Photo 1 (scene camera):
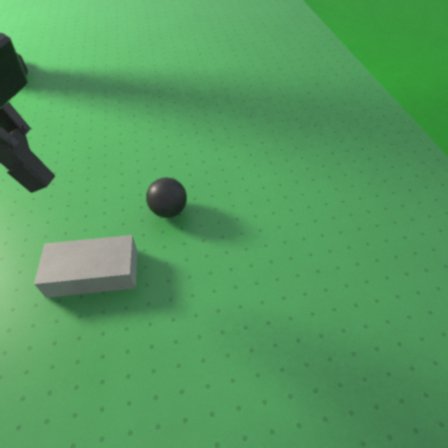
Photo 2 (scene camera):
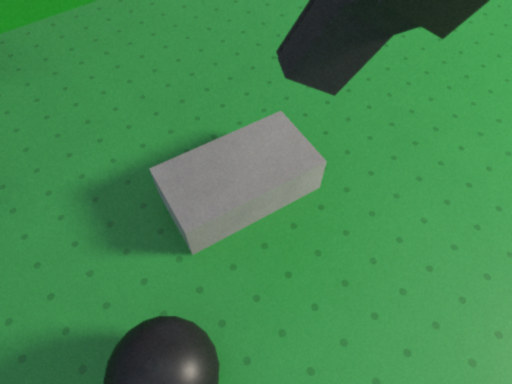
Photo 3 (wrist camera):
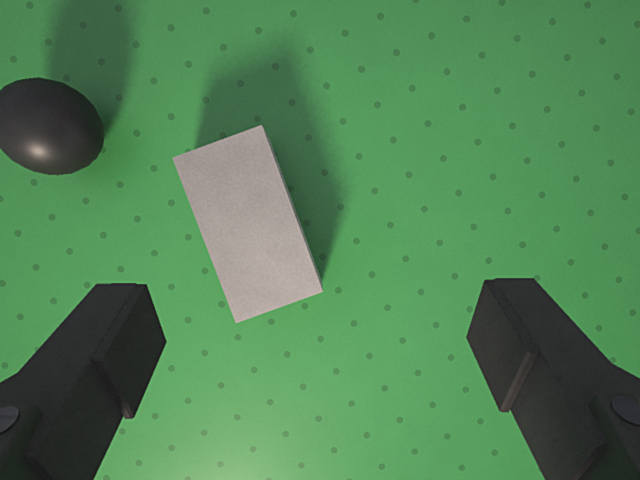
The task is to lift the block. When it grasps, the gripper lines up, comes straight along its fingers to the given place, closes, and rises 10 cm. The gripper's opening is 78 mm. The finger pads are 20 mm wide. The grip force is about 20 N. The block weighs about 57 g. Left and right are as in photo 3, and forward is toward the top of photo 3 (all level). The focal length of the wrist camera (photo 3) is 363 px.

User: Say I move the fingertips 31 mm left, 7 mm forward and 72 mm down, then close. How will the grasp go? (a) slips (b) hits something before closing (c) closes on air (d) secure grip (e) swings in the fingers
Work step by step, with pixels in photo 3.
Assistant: Open fingertips: (157, 254) and (333, 252)
Their height above the table: 12 mm
Way in: clear.
The fingers overlap it by 17 mm from their tips.
Width at the pads: 44 mm
Once gripped, the pads press on it head-on.
Weight: about 57 g
Center of mass: (253, 225)
The pads can hold that.
Answer: d
